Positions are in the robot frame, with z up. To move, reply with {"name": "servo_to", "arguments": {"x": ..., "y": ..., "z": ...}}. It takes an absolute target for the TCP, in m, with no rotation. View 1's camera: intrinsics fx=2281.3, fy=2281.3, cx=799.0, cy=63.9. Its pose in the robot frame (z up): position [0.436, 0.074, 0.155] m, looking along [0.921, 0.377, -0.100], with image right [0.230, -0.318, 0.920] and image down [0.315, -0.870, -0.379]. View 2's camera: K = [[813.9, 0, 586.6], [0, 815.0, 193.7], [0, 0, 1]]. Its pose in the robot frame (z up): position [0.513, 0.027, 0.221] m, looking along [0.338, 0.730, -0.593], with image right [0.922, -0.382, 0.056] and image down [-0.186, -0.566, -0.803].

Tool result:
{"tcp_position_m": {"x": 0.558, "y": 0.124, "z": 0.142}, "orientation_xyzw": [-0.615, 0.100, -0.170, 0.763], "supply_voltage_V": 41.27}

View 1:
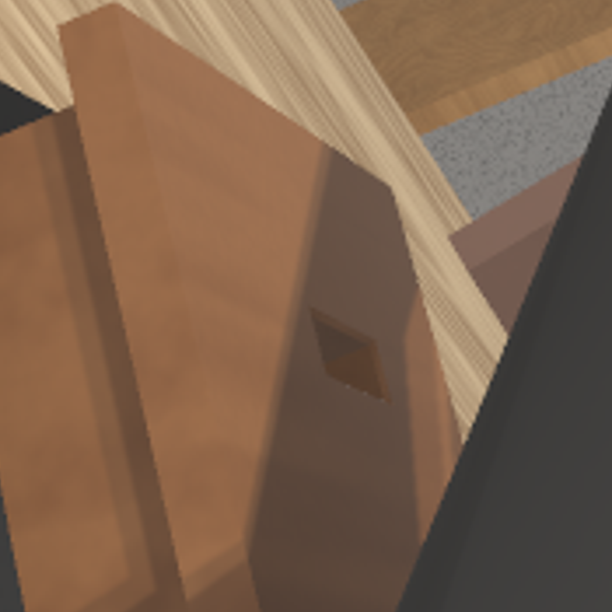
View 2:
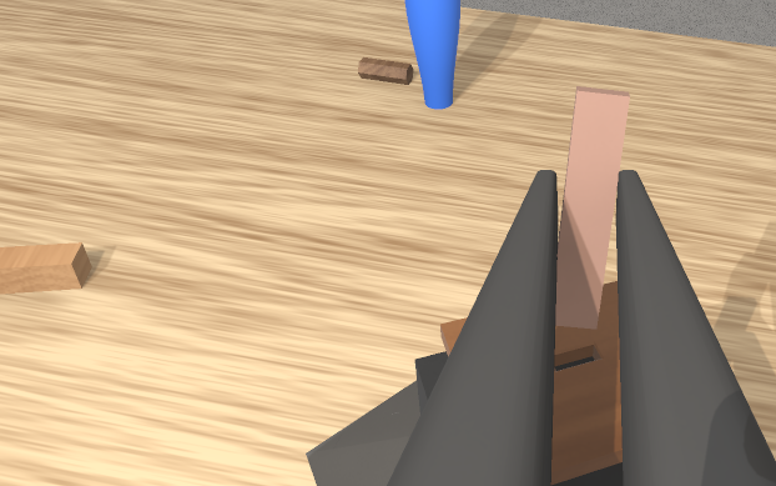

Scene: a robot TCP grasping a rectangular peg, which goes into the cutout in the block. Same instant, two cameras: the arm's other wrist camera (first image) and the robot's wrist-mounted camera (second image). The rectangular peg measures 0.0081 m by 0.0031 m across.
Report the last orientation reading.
[-0.615, 0.100, -0.170, 0.763]

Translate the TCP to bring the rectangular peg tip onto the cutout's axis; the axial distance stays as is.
{"name": "servo_to", "arguments": {"x": 0.559, "y": 0.124, "z": 0.142}}
